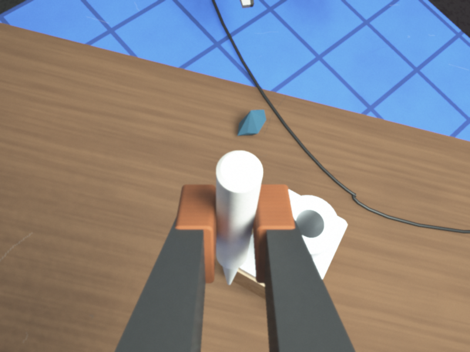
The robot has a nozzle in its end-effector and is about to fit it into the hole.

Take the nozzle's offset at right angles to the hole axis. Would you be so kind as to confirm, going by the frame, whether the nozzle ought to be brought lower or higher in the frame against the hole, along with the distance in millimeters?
Higher, 28.0 mm
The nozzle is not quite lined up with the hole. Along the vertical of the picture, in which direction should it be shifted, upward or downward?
Upward
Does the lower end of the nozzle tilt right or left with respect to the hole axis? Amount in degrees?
right, 6 deg
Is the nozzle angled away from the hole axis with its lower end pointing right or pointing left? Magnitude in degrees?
right, 6 deg
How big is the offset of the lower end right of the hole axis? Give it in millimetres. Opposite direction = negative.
-36.2
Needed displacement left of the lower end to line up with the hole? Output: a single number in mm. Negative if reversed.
-36.2
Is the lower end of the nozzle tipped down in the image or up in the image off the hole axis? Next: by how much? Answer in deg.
down, 5 deg
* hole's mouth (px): (310, 223)
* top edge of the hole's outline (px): (309, 209)
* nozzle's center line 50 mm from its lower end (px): (233, 236)
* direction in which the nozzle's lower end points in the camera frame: [-0.03, 0.44, 0.90]
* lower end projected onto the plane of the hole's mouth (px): (223, 289)
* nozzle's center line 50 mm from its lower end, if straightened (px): (252, 253)
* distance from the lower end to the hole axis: 45.7 mm
